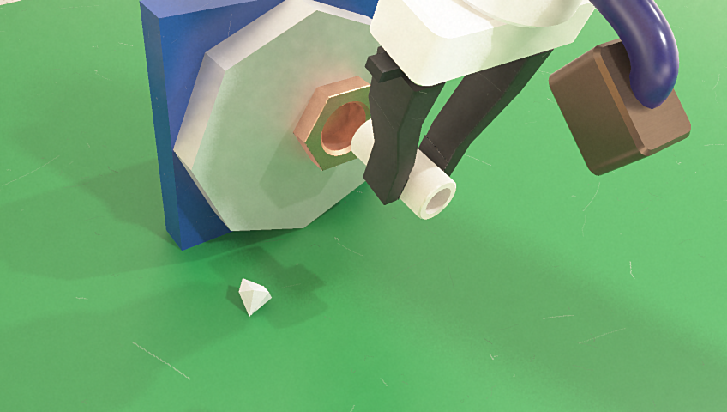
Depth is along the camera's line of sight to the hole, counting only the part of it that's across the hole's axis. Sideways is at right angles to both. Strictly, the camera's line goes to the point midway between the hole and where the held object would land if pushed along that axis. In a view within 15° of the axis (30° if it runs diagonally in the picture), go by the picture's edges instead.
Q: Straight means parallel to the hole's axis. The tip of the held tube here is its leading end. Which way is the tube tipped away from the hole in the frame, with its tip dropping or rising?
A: rising

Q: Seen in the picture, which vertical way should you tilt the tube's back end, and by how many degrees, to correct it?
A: Up, 4°

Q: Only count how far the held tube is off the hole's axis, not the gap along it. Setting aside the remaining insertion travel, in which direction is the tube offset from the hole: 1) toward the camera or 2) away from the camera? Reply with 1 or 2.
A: 1

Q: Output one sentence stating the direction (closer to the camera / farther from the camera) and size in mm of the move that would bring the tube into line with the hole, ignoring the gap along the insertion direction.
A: Move it 5.0 mm farther from the camera.

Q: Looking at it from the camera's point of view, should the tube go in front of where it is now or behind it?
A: behind

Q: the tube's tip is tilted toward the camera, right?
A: yes

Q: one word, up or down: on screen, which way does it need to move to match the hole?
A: down

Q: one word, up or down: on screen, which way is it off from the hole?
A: up
